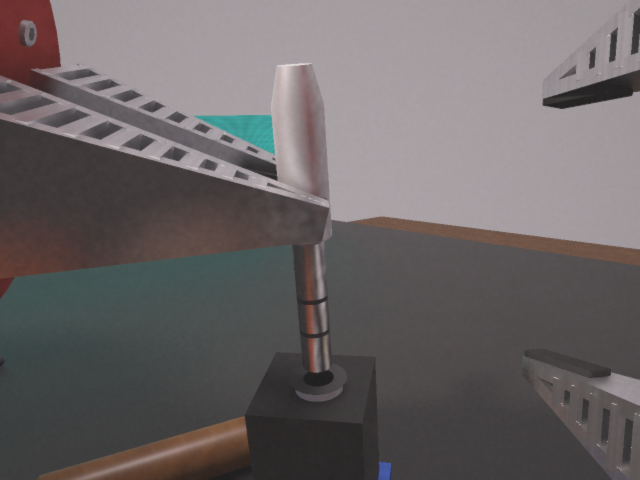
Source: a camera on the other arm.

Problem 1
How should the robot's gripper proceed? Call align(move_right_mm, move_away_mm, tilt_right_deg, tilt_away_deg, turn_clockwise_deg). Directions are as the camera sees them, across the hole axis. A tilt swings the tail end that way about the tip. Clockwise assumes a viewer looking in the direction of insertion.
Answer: align(0.0, 0.0, 0, 0, 0)
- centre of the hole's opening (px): (318, 377)
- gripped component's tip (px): (317, 367)
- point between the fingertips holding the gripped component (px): (323, 207)
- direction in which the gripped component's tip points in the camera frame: [0.07, 0.94, 0.34]
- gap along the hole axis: 2.4 mm
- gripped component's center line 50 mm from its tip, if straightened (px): (299, 133)
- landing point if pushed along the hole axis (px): (318, 377)
